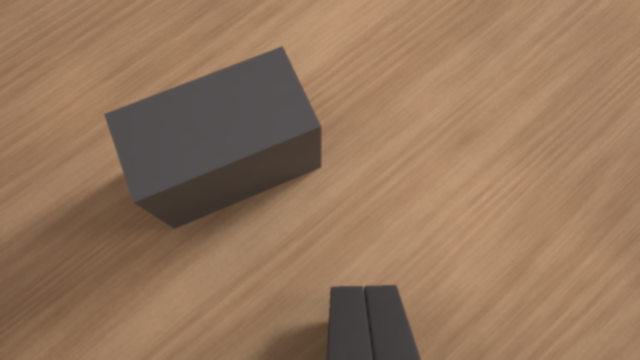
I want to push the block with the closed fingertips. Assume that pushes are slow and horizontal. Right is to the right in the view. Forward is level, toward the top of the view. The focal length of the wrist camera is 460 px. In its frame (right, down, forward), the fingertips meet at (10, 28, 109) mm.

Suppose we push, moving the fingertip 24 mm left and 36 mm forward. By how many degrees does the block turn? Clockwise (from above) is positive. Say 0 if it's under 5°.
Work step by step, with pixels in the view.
The push goes from (363, 300) to (268, 155).
In the view, it goes mostly up.
The center of mass is at (224, 143). Projected to the push's height, it's at (231, 156).
The push's line passes right of the center of mass.
Pushing up, right of the center of mass, turns it counterclockwise.
Answer: -17

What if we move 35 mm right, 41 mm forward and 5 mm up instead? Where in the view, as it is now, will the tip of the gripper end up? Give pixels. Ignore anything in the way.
(499, 130)
